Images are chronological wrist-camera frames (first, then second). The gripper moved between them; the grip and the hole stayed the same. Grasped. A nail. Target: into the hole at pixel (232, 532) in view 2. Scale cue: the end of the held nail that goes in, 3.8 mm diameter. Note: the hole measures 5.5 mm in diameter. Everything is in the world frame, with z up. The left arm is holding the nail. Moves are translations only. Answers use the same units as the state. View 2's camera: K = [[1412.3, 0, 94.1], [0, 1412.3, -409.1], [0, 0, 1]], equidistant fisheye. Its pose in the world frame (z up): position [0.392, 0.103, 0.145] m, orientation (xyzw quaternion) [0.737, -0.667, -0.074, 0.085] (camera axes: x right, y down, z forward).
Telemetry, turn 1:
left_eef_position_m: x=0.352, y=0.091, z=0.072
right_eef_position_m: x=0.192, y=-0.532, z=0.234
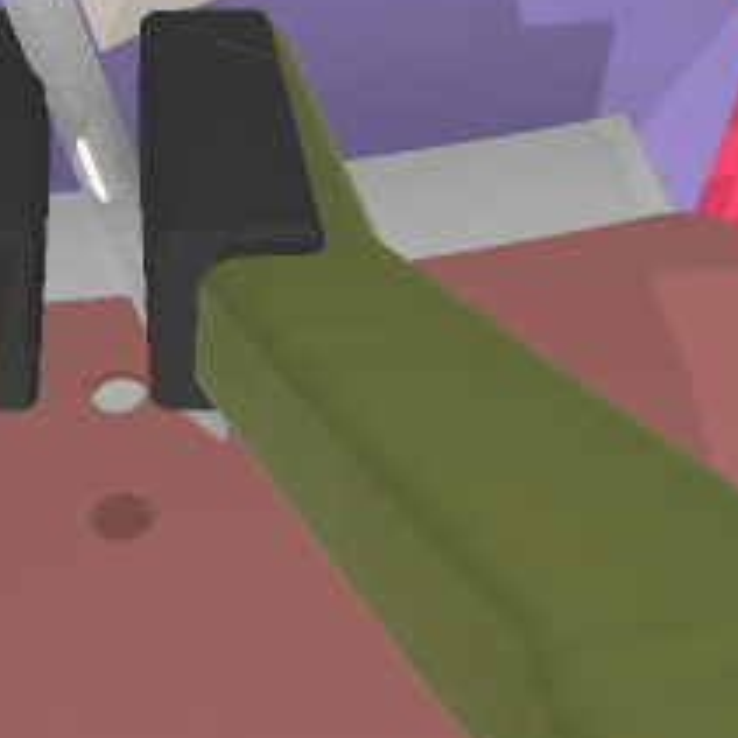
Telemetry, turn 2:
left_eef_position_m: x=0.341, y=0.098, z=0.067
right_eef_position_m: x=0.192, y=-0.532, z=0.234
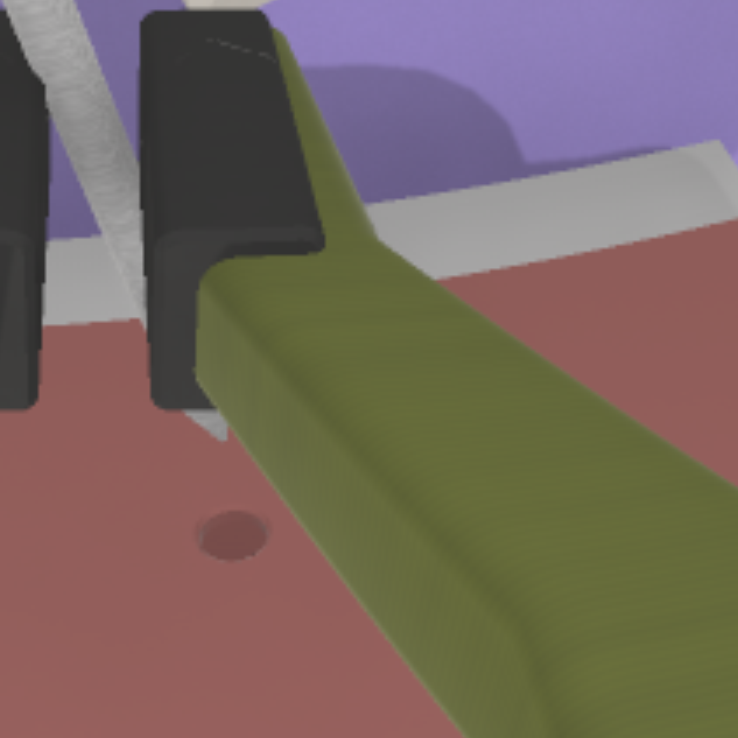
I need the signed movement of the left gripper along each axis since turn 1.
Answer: x=-0.011, y=0.007, z=-0.005
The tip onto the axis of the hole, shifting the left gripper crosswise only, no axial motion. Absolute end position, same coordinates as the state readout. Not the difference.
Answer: x=0.341, y=0.098, z=0.068
